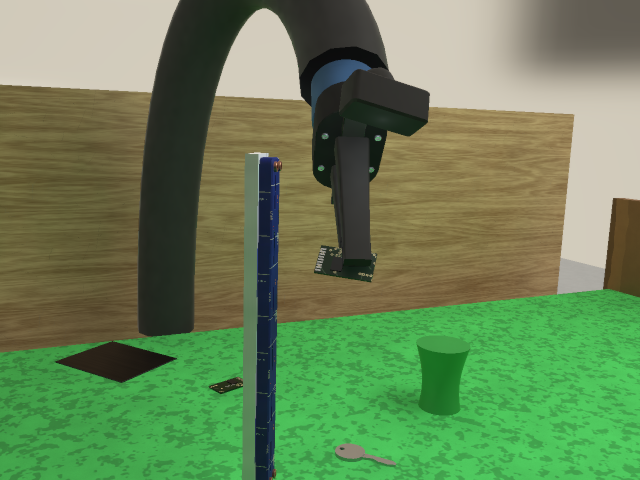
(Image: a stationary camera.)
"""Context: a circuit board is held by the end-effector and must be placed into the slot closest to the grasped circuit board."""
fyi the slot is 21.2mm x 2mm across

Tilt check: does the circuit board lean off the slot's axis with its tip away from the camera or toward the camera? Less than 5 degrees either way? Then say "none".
none
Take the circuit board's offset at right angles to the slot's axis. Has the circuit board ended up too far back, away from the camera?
Yes
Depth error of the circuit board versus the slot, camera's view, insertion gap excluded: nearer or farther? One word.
farther
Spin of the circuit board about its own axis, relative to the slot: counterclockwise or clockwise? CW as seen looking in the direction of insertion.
clockwise
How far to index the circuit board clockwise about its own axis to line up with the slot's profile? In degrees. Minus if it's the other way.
-44
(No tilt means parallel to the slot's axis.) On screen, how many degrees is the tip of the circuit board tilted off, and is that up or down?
5°, up
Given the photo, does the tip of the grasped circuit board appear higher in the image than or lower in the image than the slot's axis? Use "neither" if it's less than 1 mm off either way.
lower
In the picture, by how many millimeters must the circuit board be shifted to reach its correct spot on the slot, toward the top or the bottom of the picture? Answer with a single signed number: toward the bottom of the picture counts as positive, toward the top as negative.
-5 mm
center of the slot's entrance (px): (274, 248)
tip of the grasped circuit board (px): (317, 258)
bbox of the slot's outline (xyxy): [273, 231, 274, 265]
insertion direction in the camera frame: [-0.99, -0.05, 0.16]
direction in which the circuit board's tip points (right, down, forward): [-0.97, -0.15, 0.20]
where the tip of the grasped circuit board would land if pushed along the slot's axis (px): (277, 256)
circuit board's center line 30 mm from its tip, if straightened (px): (364, 261)
